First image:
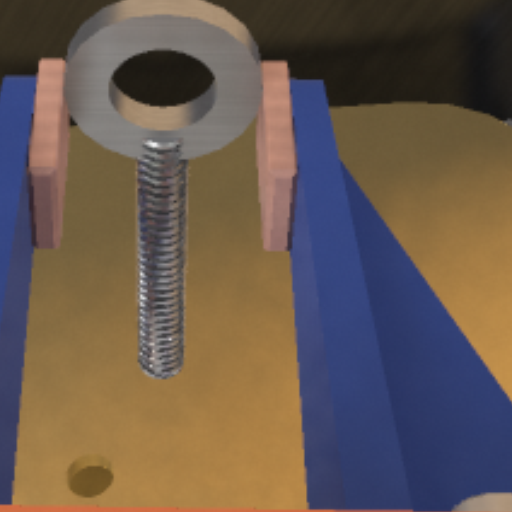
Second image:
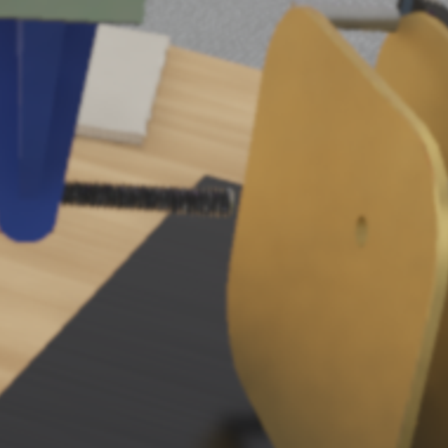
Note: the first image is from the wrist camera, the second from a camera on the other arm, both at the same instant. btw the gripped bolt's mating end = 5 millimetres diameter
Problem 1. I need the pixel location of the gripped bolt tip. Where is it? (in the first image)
x=160, y=361
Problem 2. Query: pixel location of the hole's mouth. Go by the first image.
x=89, y=475
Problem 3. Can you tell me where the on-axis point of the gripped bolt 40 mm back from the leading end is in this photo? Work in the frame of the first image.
x=163, y=79
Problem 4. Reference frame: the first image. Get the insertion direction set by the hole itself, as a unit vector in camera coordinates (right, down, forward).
[0.12, 0.77, 0.63]
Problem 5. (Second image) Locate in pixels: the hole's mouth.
x=361, y=231
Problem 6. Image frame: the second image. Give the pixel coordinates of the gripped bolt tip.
x=230, y=203
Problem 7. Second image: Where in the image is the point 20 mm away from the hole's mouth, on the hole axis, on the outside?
x=250, y=230
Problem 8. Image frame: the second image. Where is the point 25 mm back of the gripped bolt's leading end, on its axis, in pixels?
x=84, y=194
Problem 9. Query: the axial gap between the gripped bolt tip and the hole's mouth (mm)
20 mm
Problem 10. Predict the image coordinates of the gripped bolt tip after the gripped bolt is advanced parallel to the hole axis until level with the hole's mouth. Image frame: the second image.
x=341, y=205
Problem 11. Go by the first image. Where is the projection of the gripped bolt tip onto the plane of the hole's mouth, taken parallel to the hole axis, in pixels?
x=180, y=470
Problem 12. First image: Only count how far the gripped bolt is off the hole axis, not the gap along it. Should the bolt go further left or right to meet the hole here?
left
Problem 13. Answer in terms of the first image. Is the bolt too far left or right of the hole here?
right
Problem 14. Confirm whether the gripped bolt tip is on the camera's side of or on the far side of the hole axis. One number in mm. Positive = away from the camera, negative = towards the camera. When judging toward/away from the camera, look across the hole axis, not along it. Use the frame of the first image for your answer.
-2
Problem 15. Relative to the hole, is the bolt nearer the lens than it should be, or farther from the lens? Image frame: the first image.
Nearer
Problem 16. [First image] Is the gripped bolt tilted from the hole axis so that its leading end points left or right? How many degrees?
Left, 6.5°
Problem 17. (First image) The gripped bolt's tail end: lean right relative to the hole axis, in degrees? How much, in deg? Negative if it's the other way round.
6.5
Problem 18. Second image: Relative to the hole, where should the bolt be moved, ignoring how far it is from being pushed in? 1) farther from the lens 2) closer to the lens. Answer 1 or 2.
2
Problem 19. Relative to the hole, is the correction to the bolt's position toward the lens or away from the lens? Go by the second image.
Toward the lens
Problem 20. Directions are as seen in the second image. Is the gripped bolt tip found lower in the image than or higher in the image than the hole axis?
Higher
